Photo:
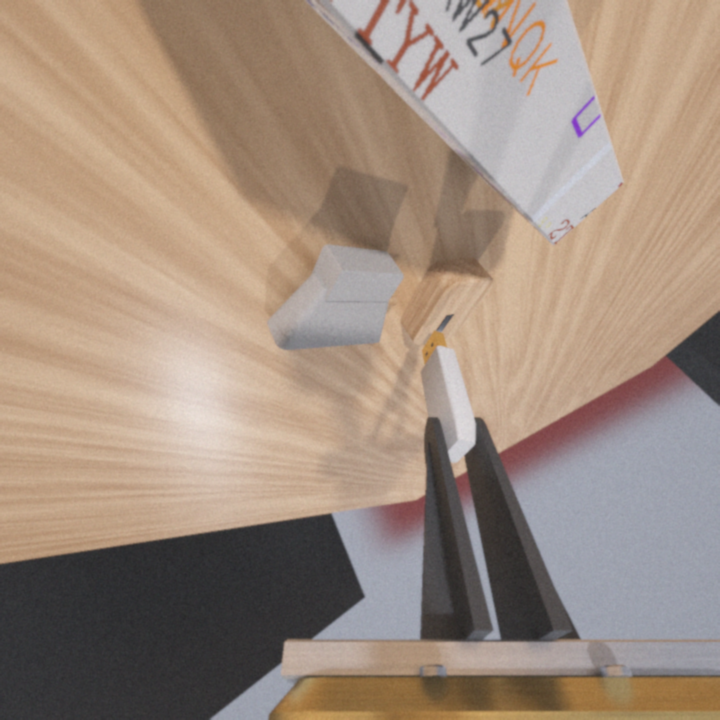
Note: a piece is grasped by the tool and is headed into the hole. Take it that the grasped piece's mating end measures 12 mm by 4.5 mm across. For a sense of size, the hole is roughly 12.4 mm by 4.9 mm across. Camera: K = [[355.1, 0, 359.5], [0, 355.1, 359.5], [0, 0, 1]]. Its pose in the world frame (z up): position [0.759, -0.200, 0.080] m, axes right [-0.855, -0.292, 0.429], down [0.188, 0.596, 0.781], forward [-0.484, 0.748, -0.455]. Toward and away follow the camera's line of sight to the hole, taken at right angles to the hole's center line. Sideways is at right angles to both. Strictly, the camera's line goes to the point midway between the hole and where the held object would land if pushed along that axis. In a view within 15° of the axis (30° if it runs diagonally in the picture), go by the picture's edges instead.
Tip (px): (432,341)
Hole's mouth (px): (443,324)
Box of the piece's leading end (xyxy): [421, 330, 443, 353]
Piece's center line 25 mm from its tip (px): (442,384)
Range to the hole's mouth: 16.0 cm
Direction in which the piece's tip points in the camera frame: [0.00, -0.68, 0.73]
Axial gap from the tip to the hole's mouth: 5.5 mm
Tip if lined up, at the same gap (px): (450,333)
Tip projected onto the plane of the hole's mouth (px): (425,332)
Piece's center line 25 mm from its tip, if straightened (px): (465,390)
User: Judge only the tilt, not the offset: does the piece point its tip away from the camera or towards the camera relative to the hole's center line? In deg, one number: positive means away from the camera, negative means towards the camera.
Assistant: 28
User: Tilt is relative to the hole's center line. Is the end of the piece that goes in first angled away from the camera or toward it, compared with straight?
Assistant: away
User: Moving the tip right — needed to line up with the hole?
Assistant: Yes
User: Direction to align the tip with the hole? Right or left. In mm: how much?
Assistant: 8.2 mm right
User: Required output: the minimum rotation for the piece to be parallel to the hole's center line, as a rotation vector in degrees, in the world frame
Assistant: [-9, -29, 0]
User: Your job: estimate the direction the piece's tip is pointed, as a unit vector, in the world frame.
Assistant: [-0.48, 0.14, -0.86]
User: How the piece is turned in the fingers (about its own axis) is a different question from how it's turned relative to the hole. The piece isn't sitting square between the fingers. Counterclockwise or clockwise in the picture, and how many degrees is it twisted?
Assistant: Clockwise, 19°
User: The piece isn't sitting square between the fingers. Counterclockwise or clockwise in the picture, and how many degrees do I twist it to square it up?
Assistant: Counterclockwise, 19°
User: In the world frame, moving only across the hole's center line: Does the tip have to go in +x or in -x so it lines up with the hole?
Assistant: -x
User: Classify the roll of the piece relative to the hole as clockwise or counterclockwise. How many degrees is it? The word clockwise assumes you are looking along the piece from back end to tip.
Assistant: 4 degrees clockwise
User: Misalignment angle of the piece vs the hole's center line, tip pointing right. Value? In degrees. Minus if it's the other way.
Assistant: 13
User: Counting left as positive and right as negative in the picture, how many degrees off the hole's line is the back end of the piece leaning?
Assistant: 13°
